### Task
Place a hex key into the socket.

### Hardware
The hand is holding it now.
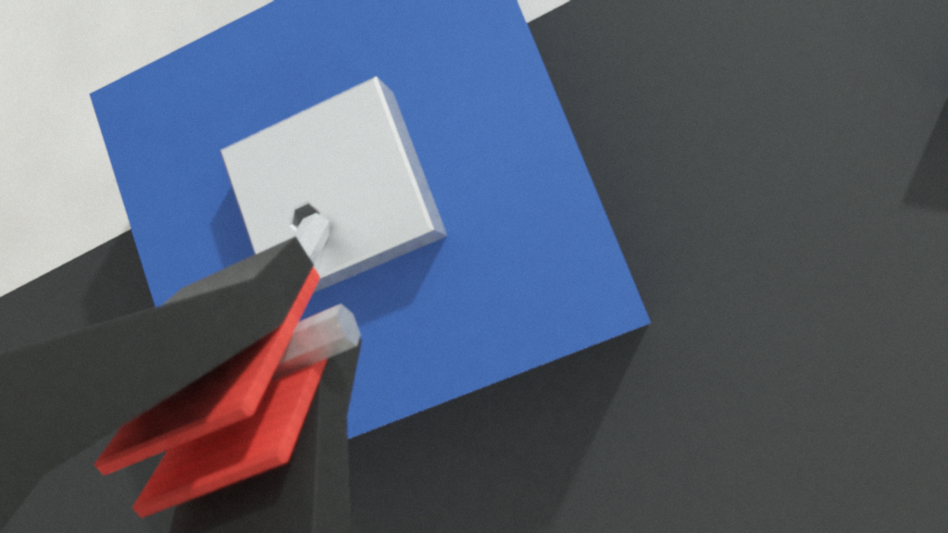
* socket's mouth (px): (304, 218)
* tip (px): (316, 226)
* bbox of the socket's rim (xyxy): [291, 203, 317, 233]
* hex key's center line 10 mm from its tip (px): (306, 244)
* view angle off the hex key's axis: 26.0°
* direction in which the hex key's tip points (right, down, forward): [0.02, -0.43, 0.90]
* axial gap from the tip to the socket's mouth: 1.5 mm
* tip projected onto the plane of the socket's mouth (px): (319, 227)
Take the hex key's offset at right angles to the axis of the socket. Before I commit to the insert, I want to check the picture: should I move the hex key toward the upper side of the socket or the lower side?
Move it toward the upper side in the picture.
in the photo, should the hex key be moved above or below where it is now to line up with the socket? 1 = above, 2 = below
1
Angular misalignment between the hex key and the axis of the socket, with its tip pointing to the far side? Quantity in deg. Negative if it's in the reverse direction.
+19.9
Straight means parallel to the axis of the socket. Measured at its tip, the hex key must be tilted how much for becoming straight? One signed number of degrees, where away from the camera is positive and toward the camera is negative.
-19.9°
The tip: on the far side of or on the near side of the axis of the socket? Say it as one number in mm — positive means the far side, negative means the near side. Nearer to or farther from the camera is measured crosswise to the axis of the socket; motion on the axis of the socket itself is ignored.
-4.1
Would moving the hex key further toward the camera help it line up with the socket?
No
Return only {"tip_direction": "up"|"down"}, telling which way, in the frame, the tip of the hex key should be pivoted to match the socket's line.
{"tip_direction": "down"}
